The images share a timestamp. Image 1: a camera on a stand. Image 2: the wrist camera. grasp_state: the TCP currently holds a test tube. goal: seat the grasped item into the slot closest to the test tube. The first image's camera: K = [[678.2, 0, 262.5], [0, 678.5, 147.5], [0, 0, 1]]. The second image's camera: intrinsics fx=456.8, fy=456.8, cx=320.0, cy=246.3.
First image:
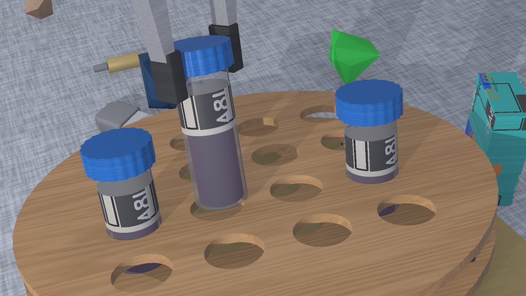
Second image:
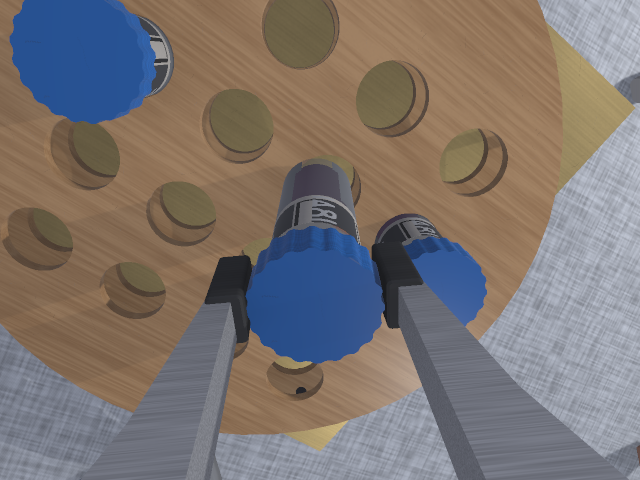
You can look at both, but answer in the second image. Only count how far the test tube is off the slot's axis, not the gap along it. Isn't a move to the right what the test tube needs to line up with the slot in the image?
Yes

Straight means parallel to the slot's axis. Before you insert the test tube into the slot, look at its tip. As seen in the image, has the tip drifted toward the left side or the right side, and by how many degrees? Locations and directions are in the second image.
The right side, 4 degrees

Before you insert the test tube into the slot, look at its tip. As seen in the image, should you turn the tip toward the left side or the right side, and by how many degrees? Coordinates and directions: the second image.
The left side, 4 degrees

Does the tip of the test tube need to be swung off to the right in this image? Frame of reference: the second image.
No.

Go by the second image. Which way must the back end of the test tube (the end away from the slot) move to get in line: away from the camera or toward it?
Toward it

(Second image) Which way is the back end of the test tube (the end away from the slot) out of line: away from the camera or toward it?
Away from the camera

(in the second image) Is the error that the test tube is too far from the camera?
No

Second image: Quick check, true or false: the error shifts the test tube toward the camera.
True

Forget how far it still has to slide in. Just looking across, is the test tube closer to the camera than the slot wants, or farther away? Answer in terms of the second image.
closer
